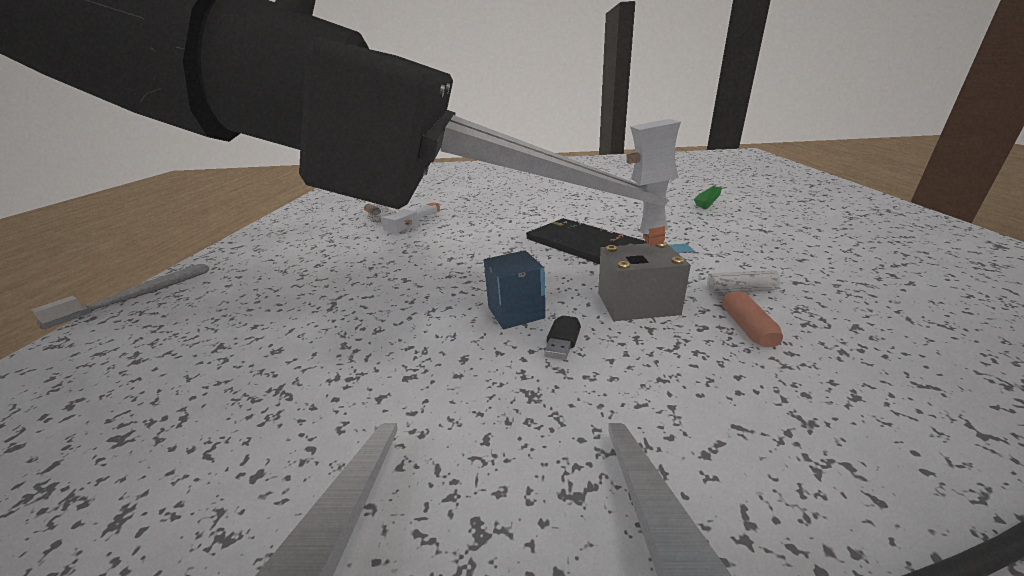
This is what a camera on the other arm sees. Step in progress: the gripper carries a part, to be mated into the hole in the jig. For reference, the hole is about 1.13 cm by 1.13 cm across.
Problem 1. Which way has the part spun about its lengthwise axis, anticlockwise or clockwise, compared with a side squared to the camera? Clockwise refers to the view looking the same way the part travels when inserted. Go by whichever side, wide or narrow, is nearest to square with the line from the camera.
anticlockwise

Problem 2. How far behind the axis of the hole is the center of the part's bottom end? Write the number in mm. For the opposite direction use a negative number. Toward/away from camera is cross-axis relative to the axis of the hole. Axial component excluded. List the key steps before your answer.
Bottom at (653, 242), hole at (636, 259)
Gap along the axis ≈ 8.5 mm
Pushed straight in, it lands at (652, 255)
Its miss has a component of 5.7 px away from the viewer
Scale that way ≈ 0.67 px/mm
Offset = 5.7 / 0.67 = 8.5 mm
So: 8.5

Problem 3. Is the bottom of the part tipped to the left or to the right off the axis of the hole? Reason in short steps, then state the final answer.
Bottom at (653, 242)
50 mm back along its center line: (654, 159)
If it were straight, that would be at (664, 157)
The difference has a component of 10.0 px to the left
At about 1.93 px/mm, that's 10.0 / 1.93 = 5.2 mm
Its top leans asin(5.2 / 50) = 6° that way, so its bottom points to the right
So: right

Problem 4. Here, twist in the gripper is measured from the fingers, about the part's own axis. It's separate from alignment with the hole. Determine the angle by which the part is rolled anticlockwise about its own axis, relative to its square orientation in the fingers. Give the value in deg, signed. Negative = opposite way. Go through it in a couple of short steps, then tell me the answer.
Across its bottom, its midline runs from (647, 243) to (659, 241)
Square in the fingers, that would run from (647, 243) to (659, 241)
So it's rolled about 0°
So: 0

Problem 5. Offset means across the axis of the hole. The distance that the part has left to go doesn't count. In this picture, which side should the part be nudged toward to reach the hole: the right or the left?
It should be nudged toward the left.

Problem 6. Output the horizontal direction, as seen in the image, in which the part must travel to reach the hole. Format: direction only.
left
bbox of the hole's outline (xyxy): [624, 255, 649, 264]
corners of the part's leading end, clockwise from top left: (645, 241), (657, 239), (662, 243), (650, 245)
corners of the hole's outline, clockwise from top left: (624, 256), (642, 255), (649, 262), (631, 264)
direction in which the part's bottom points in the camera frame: [0.17, 0.85, 0.49]
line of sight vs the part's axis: 65 degrees
